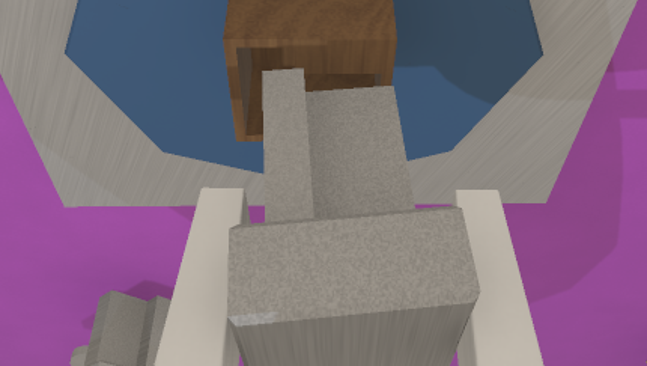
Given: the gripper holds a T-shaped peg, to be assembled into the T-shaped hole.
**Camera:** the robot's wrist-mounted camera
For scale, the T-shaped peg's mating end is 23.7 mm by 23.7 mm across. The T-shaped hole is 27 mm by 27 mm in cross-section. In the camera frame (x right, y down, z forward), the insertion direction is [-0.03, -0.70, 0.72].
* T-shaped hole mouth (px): (310, 94)
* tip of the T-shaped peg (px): (330, 104)
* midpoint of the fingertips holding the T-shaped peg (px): (349, 215)
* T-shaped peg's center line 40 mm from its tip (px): (351, 325)
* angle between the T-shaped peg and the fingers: 8 degrees
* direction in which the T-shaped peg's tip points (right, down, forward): [-0.10, -0.73, 0.67]
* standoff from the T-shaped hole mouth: 4.3 mm
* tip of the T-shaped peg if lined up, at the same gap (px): (310, 112)
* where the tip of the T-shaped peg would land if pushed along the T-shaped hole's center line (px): (329, 86)

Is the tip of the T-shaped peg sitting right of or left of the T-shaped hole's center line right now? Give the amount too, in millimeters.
right, 3.8 mm

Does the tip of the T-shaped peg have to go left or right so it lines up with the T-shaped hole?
left

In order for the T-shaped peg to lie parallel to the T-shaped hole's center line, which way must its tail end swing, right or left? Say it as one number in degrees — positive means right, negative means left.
-4

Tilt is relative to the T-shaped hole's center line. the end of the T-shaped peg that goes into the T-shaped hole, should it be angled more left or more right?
right

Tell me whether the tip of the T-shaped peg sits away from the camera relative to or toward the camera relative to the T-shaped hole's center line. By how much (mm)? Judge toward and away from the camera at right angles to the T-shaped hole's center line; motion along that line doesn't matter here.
toward, 2.4 mm

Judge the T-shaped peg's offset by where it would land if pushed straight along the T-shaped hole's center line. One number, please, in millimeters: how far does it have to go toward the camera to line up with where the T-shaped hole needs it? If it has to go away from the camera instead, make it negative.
-2.4 mm

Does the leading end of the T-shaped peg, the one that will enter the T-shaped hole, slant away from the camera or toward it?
toward

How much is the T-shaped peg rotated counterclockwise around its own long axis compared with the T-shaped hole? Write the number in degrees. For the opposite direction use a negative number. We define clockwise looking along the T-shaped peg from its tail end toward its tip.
2
